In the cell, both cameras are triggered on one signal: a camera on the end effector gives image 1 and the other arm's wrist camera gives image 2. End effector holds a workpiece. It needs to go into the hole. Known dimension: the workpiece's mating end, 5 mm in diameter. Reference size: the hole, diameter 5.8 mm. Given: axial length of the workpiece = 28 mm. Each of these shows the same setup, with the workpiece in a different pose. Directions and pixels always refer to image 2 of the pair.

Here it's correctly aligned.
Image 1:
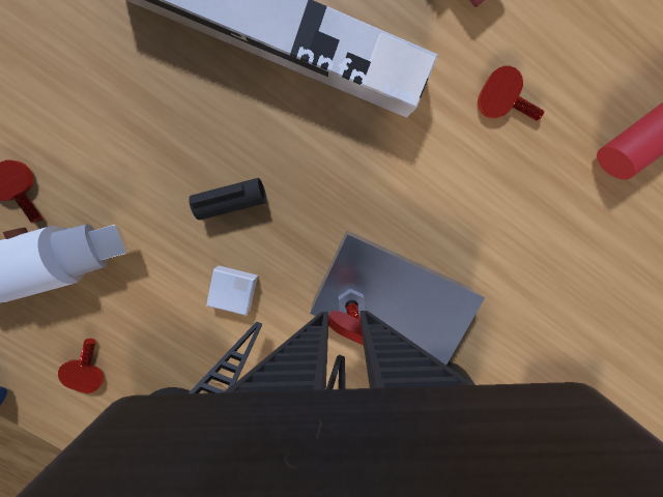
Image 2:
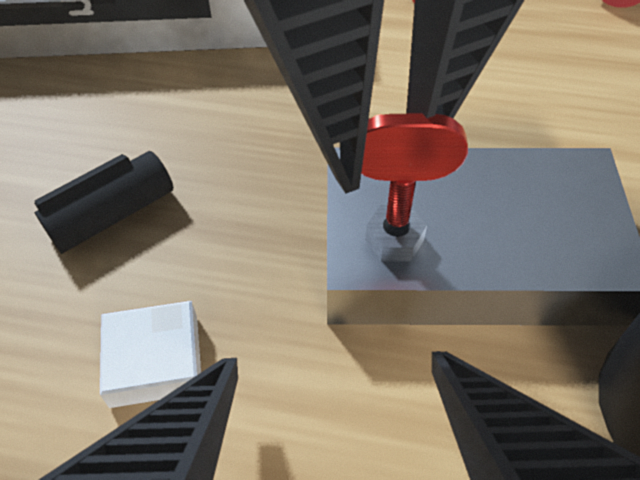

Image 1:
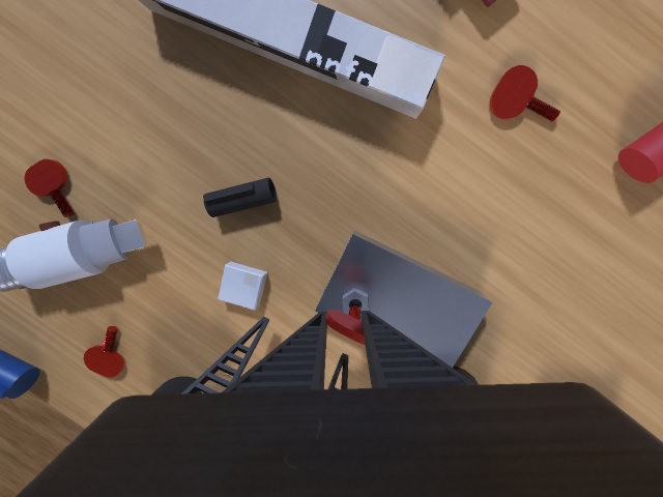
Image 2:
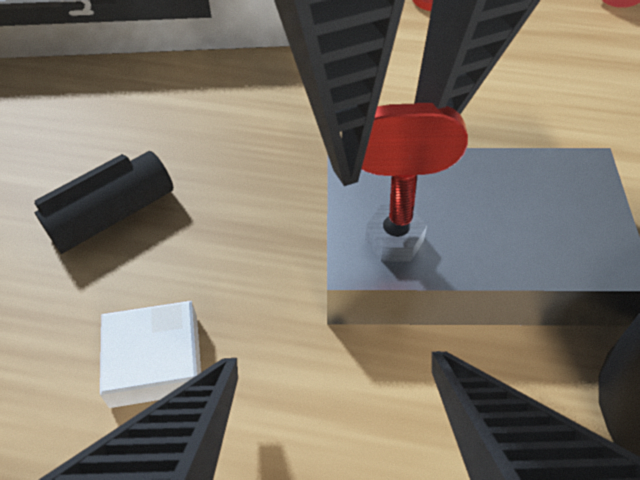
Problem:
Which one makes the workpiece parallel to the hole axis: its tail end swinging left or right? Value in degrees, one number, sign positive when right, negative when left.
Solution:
3
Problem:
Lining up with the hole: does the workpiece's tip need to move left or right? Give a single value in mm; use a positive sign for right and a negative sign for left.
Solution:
-1
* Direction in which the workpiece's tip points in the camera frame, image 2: [0.04, 0.62, 0.78]

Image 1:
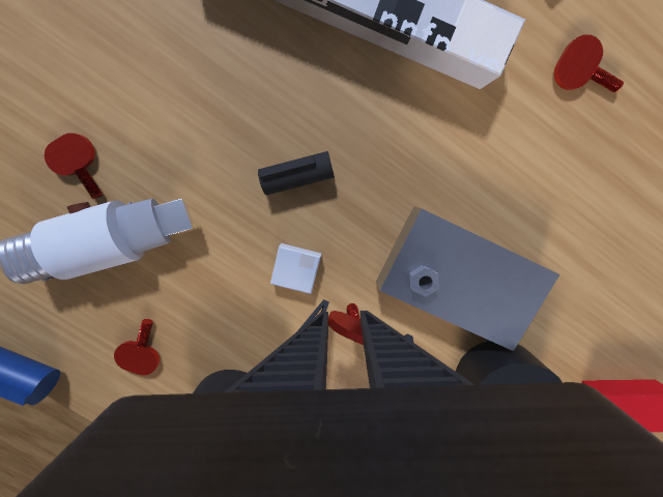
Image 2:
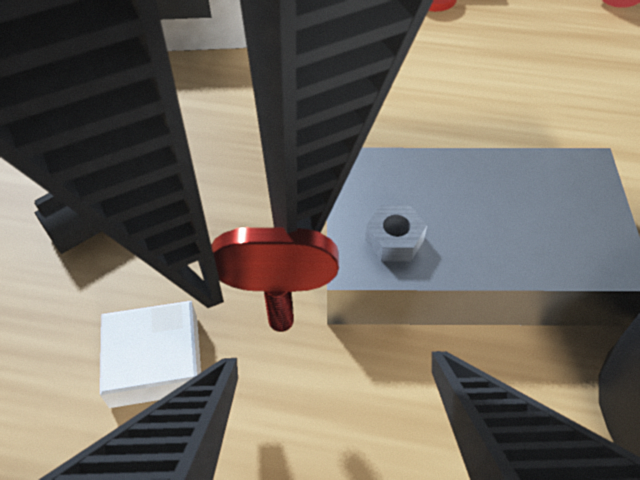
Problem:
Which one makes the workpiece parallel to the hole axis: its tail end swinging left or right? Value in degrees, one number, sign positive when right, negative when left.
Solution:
0
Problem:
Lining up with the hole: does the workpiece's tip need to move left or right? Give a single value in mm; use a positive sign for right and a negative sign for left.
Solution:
22
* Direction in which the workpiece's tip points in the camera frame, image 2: [0.01, 0.57, 0.82]

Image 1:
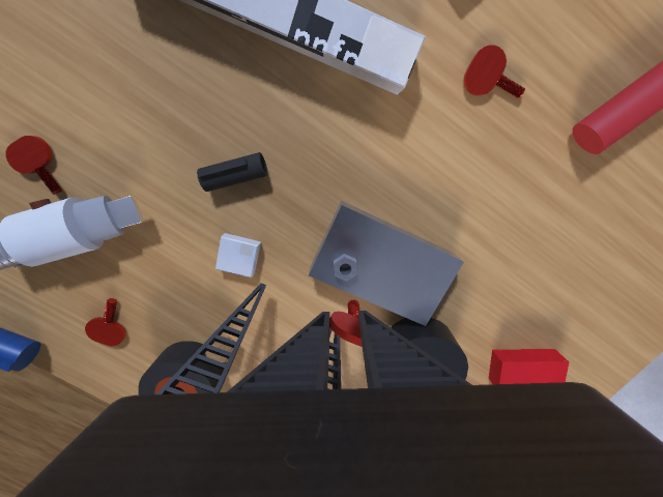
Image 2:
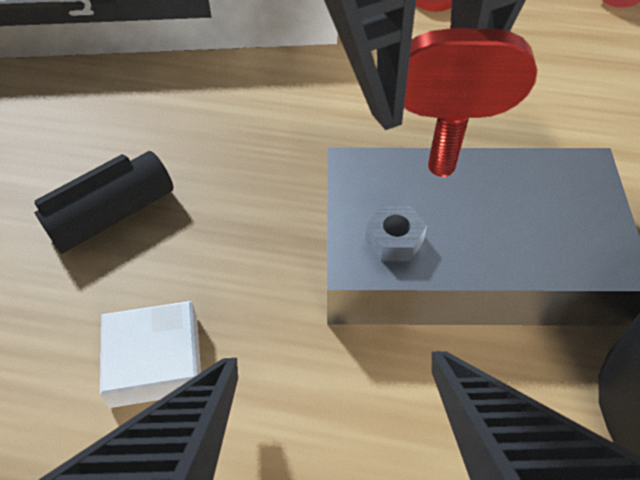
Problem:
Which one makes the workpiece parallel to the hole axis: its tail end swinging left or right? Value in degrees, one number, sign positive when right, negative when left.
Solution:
-1
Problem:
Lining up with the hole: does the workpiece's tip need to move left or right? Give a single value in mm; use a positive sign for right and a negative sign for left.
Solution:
-6
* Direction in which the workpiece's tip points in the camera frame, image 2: [0.00, 0.56, 0.83]

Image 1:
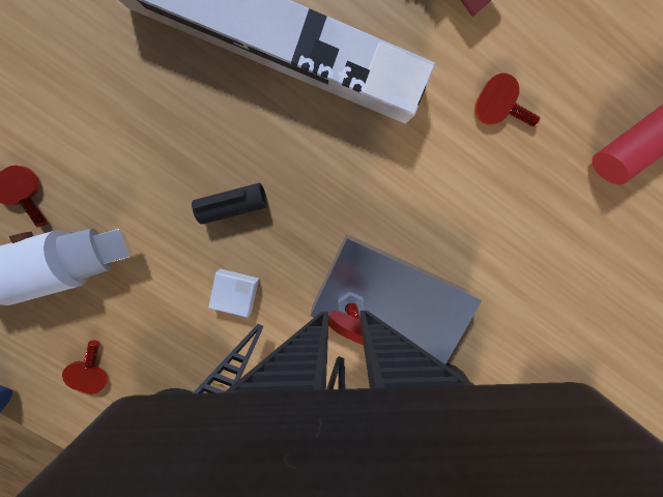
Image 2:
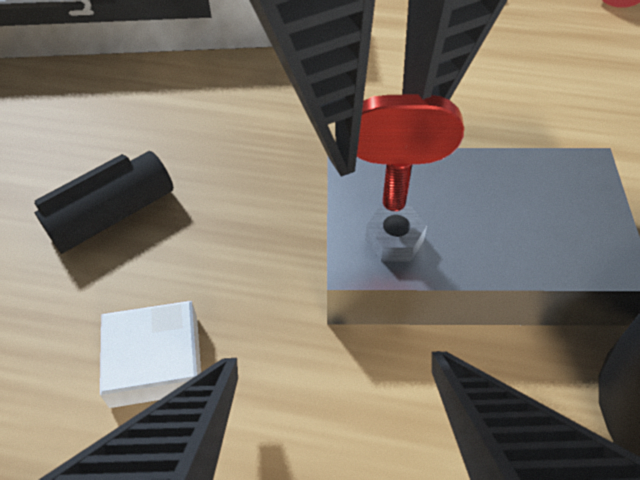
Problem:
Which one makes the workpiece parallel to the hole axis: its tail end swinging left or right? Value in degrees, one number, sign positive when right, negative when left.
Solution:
0
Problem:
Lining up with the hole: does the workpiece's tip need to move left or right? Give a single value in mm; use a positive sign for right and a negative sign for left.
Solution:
1
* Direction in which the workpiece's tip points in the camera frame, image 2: [0.01, 0.57, 0.82]

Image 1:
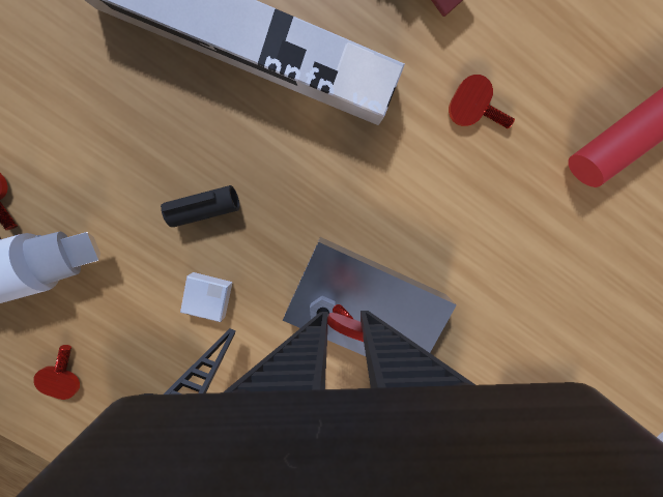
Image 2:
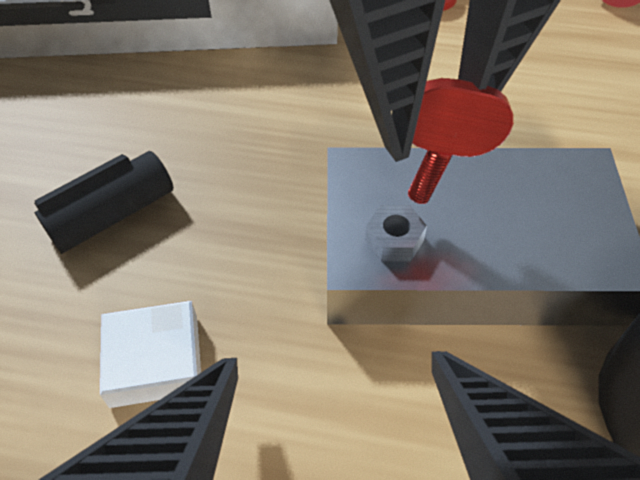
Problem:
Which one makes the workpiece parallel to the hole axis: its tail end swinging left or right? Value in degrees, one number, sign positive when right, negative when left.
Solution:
-13
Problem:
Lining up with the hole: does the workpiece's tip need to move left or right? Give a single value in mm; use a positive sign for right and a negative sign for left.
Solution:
-3
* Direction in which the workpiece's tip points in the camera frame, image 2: [-0.24, 0.65, 0.72]
